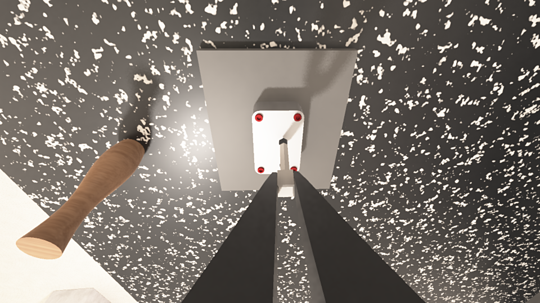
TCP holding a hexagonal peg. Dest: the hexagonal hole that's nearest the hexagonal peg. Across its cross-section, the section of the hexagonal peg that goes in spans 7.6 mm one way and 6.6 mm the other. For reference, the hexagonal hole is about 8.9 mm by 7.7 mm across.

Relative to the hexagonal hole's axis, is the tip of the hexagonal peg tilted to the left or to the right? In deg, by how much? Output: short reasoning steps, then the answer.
Tip at (283, 146)
50 mm back along its center line: (285, 187)
If it were straight, that would be at (289, 187)
The difference has a component of 3.2 px to the left
At about 1.54 px/mm, that's 3.2 / 1.54 = 2.1 mm
Its back end leans asin(2.1 / 50) = 2° that way, so its tip points to the right
=> right, 2°

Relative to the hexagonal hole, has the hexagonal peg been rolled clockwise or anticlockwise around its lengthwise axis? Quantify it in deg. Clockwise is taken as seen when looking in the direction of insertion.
Can't tell exactly from this view: probably between 12° clockwise and 20° anticlockwise. I'd look again from closer, or from another side.

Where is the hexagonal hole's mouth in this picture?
(283, 142)

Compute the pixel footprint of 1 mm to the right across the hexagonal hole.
1.2

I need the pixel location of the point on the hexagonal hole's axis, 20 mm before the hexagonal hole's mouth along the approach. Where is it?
(284, 155)

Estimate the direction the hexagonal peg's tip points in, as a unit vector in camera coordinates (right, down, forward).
[0.01, -0.56, 0.83]

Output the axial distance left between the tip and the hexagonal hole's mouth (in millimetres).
6.8 mm

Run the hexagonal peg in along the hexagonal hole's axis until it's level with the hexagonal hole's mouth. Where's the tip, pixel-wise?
(283, 142)

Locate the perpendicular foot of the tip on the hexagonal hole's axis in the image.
(283, 146)
